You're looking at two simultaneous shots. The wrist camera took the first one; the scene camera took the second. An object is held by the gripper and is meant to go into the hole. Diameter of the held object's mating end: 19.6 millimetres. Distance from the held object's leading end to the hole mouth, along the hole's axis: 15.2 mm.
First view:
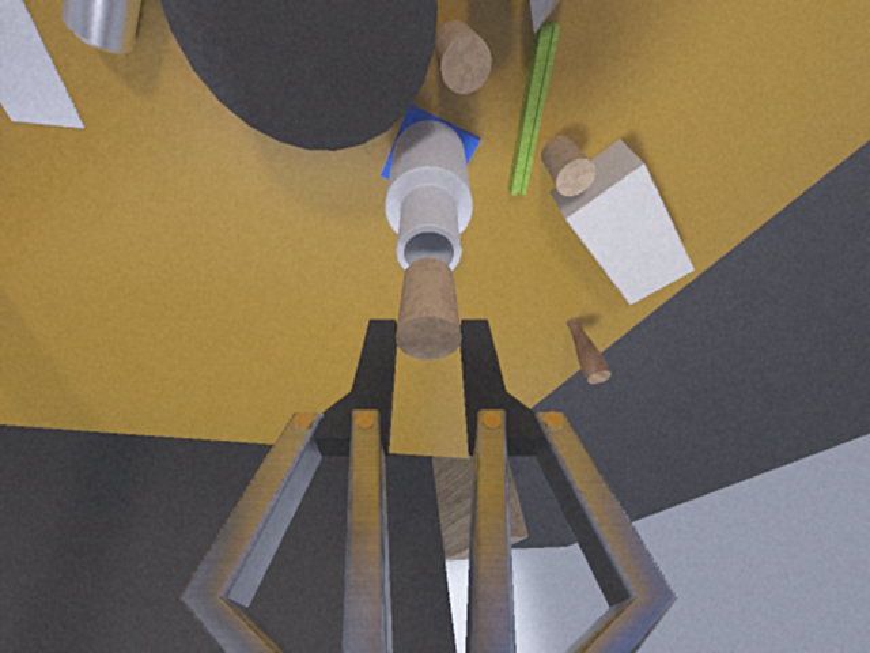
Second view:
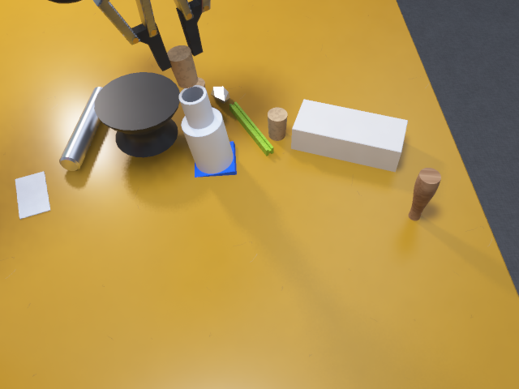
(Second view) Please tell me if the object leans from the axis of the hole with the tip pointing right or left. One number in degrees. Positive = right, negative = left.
-0.1
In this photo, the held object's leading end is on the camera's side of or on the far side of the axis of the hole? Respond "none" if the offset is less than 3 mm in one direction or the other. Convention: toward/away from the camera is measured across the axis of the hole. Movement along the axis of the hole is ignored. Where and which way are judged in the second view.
none
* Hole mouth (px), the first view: (428, 253)
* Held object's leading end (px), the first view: (428, 277)
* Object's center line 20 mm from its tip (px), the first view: (428, 316)
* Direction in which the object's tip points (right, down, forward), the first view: [0.00, -0.73, 0.69]
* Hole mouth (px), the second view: (192, 94)
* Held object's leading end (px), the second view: (188, 81)
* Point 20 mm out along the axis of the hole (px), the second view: (186, 77)
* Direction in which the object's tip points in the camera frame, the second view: [0.15, 0.59, 0.80]
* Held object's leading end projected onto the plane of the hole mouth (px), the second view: (192, 94)
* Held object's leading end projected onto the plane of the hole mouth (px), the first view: (428, 253)
